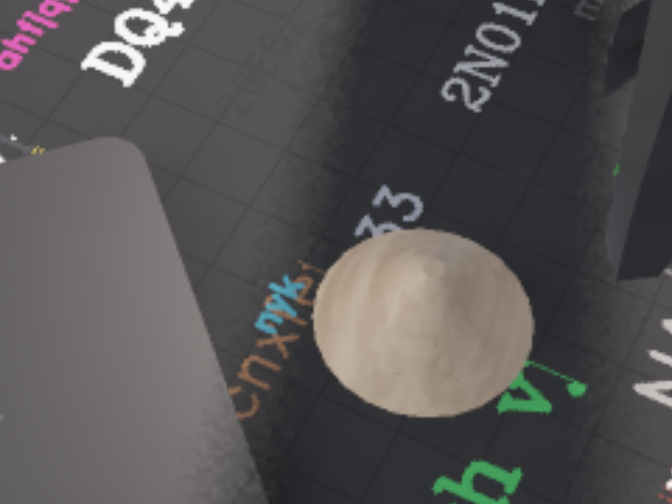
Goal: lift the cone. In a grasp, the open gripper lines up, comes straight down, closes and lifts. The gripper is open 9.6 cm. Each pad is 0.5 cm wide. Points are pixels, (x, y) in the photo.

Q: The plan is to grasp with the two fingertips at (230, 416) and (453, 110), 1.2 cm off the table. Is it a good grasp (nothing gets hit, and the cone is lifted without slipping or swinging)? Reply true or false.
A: false
